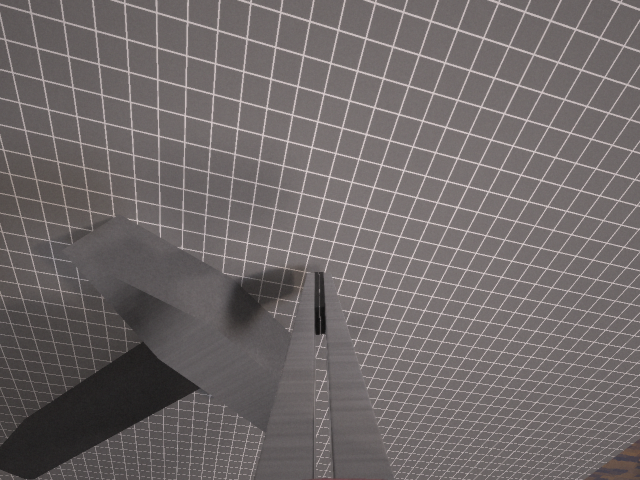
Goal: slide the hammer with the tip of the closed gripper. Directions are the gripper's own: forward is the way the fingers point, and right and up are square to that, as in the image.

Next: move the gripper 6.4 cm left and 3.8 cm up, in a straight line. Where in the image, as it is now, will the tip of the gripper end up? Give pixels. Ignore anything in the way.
[131, 200]

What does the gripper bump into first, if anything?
Nothing

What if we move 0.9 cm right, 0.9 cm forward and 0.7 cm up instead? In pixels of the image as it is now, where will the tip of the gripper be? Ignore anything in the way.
[339, 258]
